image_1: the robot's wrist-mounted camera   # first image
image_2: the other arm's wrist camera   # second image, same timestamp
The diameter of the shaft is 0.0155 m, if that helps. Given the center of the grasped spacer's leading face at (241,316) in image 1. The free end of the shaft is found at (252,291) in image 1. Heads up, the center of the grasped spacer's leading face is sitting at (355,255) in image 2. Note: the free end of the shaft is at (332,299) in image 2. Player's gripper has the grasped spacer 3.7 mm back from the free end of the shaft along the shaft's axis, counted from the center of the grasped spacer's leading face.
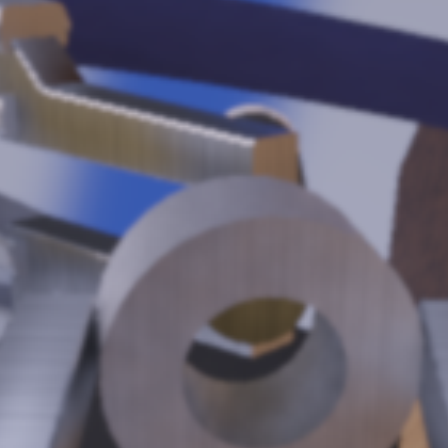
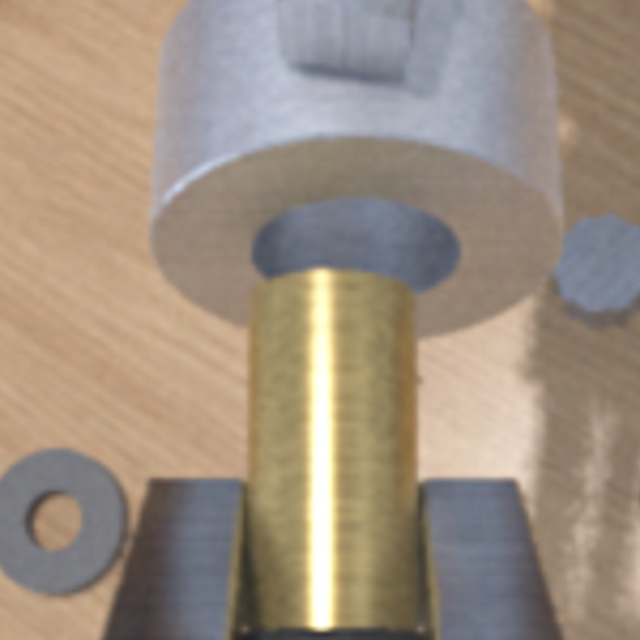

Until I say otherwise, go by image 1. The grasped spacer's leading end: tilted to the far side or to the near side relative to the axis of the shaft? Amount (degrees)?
near side, 0.4°
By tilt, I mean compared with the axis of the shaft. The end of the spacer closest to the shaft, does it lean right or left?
It leans left.
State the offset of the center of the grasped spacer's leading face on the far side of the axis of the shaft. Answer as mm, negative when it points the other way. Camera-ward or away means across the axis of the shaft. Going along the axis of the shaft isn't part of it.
+2
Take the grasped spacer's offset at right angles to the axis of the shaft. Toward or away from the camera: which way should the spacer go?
Toward the camera
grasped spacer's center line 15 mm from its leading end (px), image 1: (260,362)
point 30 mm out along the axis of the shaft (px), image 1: (252,385)
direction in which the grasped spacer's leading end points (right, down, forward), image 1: [-0.16, -0.40, 0.90]
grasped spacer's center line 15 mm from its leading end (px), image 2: (356,116)
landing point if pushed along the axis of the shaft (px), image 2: (355,294)
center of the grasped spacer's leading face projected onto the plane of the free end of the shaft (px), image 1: (241,306)
